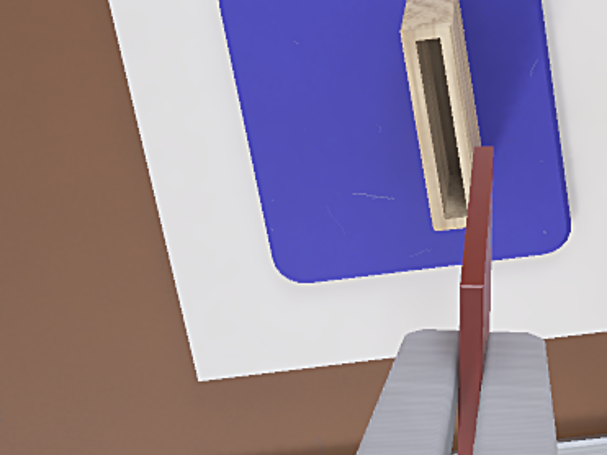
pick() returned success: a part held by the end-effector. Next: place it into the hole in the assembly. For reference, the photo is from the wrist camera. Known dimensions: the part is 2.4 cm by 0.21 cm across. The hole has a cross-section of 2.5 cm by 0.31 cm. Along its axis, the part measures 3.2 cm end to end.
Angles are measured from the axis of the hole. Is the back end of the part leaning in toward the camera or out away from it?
toward
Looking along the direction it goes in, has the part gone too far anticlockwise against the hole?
No
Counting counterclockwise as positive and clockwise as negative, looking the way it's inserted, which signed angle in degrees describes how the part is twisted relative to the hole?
-8.7°
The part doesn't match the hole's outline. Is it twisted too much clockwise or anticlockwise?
clockwise
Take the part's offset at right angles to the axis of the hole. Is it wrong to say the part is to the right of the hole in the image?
No
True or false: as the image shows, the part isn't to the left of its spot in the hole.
True
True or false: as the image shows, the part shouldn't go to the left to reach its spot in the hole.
False
